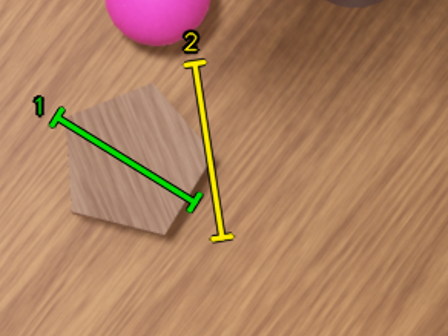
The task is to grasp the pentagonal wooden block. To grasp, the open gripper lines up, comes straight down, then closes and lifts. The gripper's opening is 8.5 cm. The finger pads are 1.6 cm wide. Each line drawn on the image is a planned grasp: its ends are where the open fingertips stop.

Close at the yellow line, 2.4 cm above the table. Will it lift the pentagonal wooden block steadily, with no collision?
No.
